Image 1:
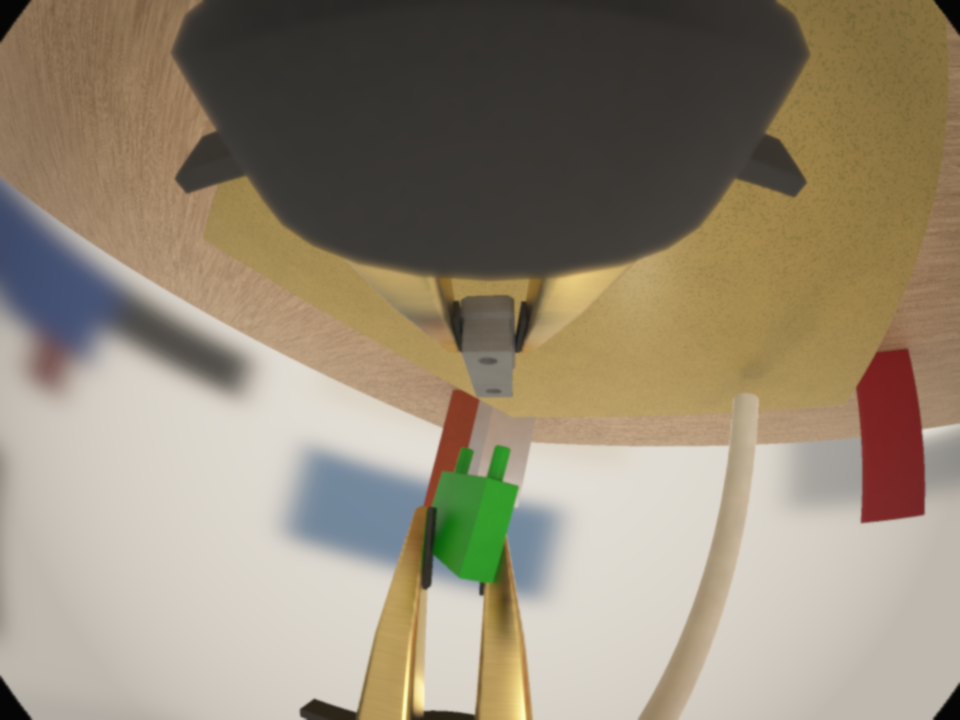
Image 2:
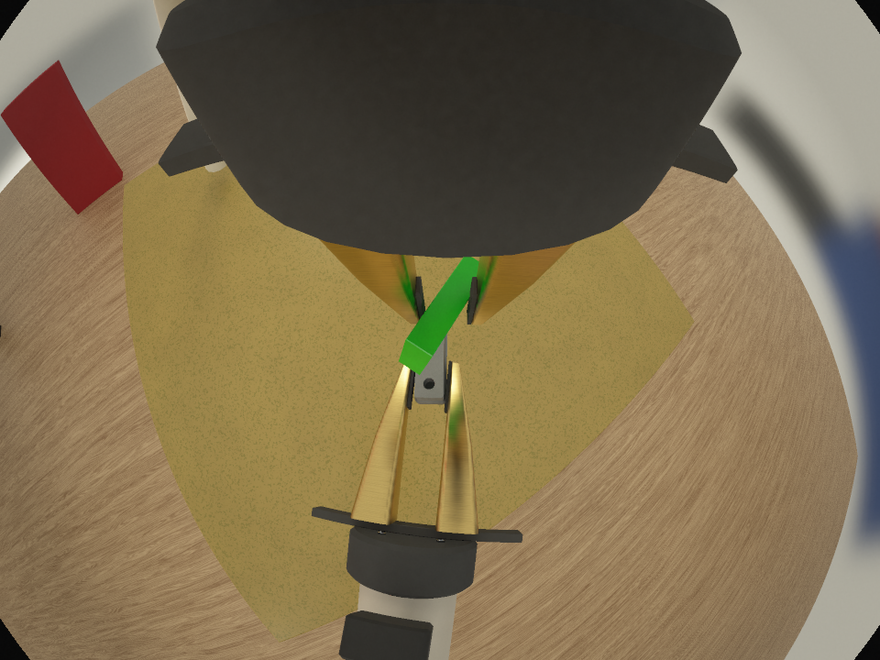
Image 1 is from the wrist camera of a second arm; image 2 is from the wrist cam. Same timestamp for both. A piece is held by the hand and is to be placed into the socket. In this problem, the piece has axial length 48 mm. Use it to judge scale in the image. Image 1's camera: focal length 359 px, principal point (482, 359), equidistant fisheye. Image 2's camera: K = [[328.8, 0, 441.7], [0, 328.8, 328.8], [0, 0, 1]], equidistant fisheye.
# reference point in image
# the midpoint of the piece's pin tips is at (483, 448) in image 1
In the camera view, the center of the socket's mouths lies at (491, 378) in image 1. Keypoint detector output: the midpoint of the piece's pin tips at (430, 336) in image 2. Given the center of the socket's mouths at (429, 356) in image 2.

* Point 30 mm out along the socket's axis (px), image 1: (489, 449)
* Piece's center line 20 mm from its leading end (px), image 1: (470, 495)
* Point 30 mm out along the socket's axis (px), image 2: (425, 342)
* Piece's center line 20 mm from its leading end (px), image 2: (437, 323)
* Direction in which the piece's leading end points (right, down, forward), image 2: [-0.20, 0.33, 0.92]
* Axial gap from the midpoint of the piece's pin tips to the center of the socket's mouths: 29 mm
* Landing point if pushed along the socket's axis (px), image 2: (434, 351)
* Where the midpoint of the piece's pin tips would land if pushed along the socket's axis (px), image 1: (485, 381)

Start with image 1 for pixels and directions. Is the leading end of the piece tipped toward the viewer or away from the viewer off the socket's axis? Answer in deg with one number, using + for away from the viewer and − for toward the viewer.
-1

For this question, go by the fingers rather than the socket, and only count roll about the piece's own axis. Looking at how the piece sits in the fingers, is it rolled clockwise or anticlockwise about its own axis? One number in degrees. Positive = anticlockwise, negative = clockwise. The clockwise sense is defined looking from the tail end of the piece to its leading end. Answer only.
-30

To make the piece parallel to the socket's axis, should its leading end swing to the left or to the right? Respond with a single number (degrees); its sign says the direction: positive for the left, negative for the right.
14

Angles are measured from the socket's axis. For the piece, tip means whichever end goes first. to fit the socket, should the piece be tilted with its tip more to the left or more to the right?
left

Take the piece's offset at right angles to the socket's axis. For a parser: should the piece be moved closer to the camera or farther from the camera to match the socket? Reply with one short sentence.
It should be moved closer to the camera.

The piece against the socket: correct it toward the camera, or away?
toward the camera

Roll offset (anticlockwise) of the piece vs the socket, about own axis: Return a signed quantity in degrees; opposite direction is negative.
-30

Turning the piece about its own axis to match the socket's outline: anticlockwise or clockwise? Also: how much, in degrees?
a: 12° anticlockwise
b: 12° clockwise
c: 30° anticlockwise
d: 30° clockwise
c
